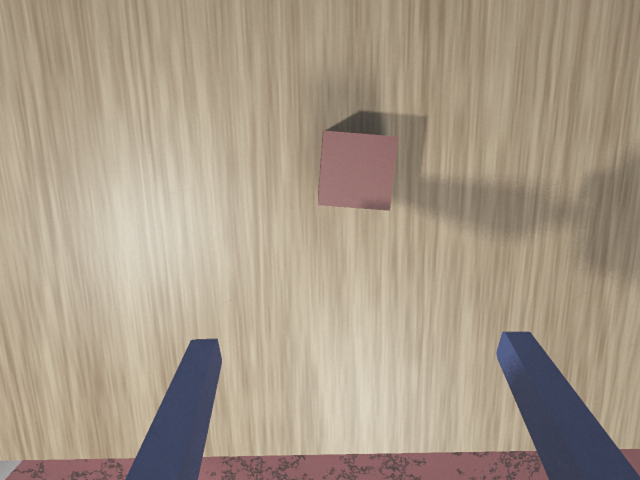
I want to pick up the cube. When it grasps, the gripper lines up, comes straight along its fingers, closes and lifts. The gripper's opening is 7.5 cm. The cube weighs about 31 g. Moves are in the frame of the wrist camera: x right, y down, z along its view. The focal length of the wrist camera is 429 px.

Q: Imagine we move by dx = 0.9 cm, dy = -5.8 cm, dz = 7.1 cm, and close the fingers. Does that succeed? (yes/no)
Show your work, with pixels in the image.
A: Open fingertips: (277, 174) and (450, 170)
Their height above the table: 3.6 cm
Way in: clear.
Between the pads: nothing. They close 0.1 cm short of it.
Answer: no

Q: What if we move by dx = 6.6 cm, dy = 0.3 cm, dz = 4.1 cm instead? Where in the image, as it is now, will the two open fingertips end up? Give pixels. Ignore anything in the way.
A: (428, 329) and (634, 324)

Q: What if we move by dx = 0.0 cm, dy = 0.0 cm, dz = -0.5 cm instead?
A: (214, 354) and (508, 347)

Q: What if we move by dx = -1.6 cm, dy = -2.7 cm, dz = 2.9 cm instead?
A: (193, 247) and (416, 242)

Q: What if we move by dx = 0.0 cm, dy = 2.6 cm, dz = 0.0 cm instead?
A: (219, 447) and (499, 440)

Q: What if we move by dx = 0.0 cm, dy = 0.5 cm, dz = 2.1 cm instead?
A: (235, 348) and (471, 342)

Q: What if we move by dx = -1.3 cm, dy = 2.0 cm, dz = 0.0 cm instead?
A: (170, 424) and (449, 417)
